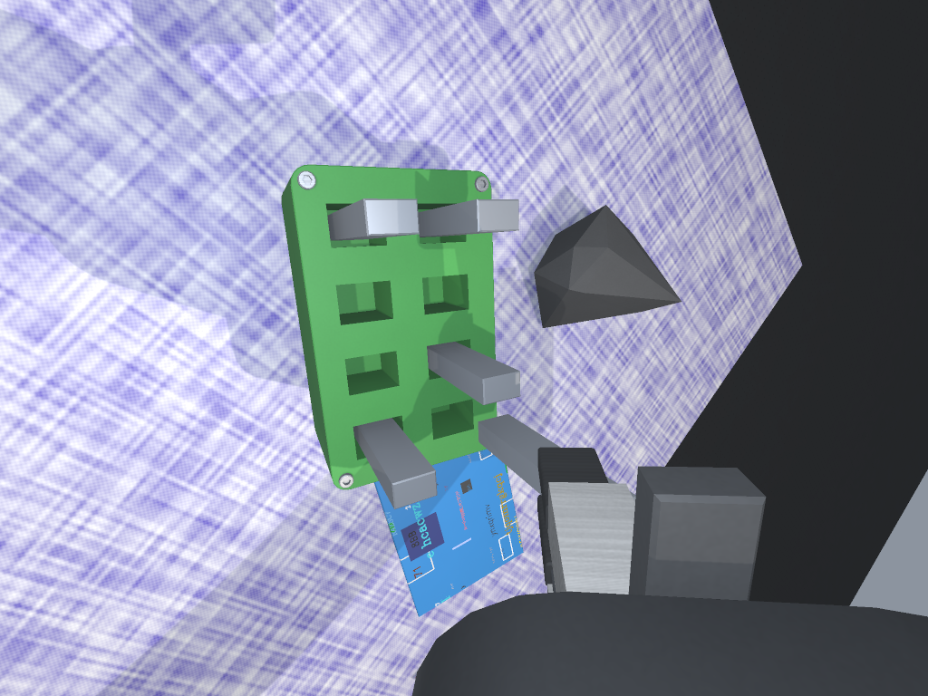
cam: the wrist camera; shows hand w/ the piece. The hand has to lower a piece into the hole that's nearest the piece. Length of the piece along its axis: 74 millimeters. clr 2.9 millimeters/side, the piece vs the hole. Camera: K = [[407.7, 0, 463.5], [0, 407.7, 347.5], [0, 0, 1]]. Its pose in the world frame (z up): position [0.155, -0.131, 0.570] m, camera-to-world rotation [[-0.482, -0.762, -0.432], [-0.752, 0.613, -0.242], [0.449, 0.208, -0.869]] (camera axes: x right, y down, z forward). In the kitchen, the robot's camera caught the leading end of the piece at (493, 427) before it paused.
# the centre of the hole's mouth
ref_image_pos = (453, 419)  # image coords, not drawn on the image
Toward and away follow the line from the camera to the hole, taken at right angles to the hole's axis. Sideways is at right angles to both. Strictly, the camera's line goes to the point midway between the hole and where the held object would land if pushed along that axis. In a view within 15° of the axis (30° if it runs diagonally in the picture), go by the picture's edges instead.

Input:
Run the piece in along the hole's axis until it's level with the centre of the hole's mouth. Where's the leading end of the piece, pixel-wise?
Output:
(476, 415)
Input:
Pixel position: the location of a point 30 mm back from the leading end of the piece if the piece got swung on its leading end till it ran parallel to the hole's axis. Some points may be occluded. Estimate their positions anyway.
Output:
(532, 456)
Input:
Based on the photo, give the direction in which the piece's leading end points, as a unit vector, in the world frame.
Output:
[-0.02, 0.00, -1.00]
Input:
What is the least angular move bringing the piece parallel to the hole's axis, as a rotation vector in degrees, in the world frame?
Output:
[0, -1, 0]
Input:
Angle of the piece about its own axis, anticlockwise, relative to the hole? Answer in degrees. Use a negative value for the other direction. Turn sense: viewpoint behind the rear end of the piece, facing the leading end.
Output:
0
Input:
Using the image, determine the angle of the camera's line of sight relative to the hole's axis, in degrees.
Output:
34 degrees
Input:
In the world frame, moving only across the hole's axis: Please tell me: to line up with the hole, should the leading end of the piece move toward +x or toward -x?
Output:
+x
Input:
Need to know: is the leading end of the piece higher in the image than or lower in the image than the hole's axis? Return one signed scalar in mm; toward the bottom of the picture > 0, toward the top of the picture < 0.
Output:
-8.4
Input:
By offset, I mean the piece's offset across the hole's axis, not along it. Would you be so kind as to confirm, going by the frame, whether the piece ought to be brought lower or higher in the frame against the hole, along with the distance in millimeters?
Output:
Lower, 8.4 mm
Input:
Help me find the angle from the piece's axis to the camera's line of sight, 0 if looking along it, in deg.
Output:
38 degrees
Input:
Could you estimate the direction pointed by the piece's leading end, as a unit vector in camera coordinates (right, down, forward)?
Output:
[-0.44, -0.20, 0.88]
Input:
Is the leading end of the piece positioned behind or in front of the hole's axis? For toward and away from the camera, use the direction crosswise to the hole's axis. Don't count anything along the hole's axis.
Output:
behind
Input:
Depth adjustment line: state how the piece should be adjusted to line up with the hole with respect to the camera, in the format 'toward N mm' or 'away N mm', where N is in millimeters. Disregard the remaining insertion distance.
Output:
toward 9.5 mm
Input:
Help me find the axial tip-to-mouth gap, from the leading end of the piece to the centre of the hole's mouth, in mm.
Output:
16.0 mm
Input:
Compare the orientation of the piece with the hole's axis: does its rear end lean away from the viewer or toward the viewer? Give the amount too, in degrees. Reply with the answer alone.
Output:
toward, 1 degree
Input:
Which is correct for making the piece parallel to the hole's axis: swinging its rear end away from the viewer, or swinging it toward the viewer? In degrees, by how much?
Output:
away, 1 degree
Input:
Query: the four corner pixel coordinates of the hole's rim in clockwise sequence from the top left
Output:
(431, 408), (472, 398), (473, 428), (433, 439)
